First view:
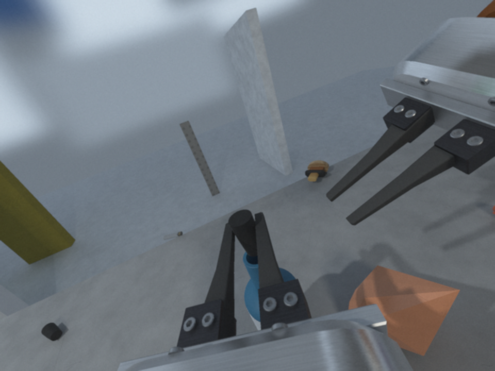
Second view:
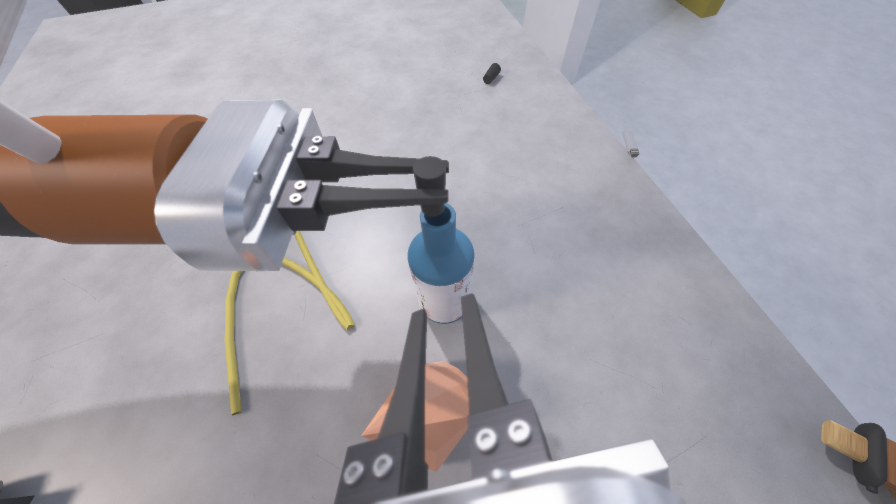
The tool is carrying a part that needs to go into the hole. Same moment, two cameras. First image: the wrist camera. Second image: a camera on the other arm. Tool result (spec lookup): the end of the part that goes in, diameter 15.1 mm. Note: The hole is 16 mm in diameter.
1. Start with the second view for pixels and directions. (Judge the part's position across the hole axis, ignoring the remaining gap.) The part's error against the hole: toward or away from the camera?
Toward

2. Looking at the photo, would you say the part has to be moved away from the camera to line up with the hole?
Yes

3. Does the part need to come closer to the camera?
No.

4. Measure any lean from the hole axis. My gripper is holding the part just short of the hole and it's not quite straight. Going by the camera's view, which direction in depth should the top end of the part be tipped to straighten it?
Toward the camera

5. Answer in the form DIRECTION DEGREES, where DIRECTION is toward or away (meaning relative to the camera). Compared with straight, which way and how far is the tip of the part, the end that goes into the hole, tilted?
toward 4

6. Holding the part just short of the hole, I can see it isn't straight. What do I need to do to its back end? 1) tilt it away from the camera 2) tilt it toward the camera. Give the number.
2

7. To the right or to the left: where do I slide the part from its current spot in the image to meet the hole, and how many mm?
To the right, 2.5 mm

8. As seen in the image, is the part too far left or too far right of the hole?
Too far left
